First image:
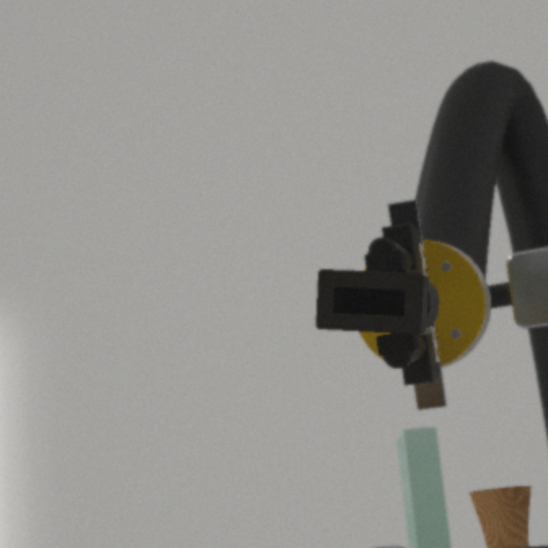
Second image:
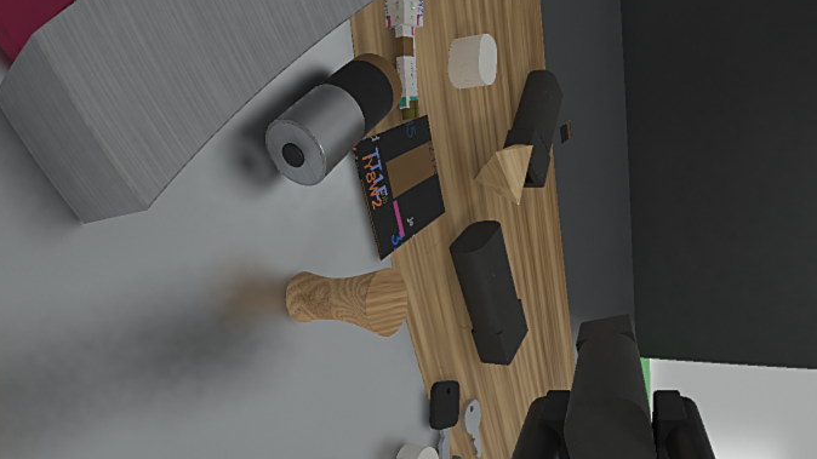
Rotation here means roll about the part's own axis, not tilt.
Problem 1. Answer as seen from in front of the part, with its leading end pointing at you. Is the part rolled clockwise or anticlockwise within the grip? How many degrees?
clockwise, 11°
